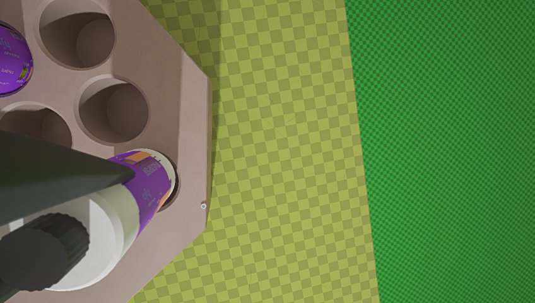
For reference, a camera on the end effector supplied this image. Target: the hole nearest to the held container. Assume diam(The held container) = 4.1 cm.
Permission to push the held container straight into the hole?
No. Shift the held container 0.0040 m down in the image. Then push it straight in.
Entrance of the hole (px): [145, 182]
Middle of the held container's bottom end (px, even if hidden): [144, 177]
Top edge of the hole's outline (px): [143, 151]
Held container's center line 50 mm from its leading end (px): [110, 202]
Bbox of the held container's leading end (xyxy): [116, 150, 172, 203]
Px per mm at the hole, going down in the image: 1.4
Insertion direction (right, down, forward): [-0.15, -0.14, 0.98]
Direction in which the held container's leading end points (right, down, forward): [-0.13, -0.15, 0.98]
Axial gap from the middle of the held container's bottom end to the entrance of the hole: 0.0030 m
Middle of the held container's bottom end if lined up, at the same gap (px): [144, 183]
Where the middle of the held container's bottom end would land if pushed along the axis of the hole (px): [146, 176]
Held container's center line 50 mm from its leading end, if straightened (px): [112, 201]
